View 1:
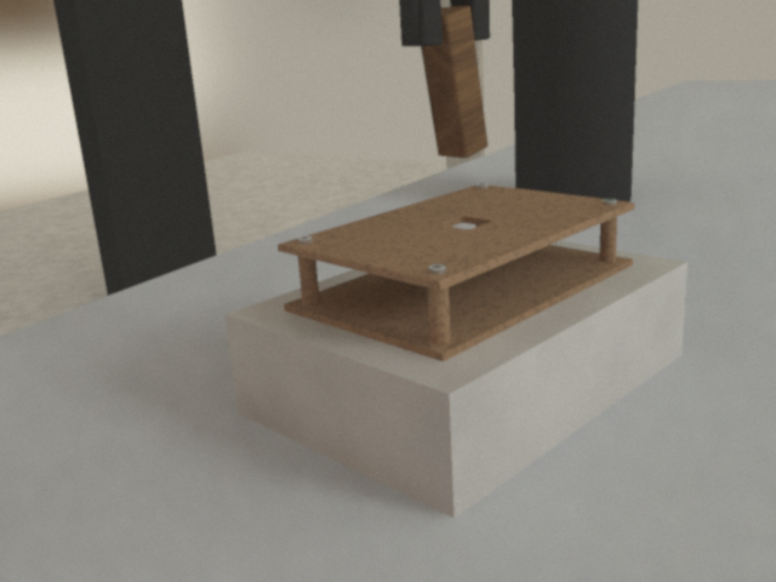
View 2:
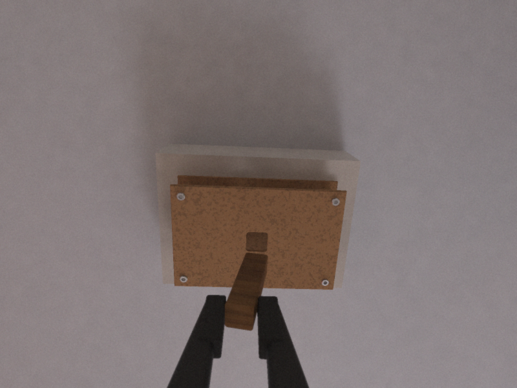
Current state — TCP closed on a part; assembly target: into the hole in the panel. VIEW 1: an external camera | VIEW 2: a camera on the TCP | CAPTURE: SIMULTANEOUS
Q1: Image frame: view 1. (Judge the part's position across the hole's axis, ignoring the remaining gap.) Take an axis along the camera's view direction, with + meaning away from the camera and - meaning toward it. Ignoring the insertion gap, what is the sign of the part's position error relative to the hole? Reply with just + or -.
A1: -
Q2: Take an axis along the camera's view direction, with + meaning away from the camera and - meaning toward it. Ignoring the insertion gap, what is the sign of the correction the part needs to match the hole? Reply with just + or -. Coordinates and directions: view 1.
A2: +
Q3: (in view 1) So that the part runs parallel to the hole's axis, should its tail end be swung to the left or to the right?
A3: right
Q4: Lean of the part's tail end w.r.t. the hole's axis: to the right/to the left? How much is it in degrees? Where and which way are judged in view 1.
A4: left, 6°
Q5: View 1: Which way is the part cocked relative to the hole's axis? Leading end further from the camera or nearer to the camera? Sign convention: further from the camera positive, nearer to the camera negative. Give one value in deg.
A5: 9
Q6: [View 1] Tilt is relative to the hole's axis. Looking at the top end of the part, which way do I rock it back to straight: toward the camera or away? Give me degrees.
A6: Away from the camera, 9°
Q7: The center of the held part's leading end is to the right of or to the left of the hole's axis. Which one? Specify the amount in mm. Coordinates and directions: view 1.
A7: 0 mm
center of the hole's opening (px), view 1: (465, 222)
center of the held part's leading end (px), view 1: (463, 150)
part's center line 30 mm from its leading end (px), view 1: (447, 41)
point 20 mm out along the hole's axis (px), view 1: (463, 153)
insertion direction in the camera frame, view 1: [0.06, 0.94, 0.32]
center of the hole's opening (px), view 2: (256, 242)
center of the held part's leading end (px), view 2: (256, 263)
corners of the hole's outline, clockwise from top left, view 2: (246, 231), (268, 232), (266, 251), (245, 251)
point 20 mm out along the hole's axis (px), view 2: (257, 261)
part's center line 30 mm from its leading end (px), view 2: (243, 303)
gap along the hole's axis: 21 mm
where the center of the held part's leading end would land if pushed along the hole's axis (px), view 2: (255, 243)
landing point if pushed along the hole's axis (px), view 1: (465, 223)
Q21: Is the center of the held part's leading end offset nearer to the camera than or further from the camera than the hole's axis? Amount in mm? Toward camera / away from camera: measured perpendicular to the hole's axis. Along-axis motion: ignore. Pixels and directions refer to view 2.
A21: further, 1 mm
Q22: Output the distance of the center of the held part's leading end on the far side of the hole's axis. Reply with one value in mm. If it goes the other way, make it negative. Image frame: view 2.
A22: 1
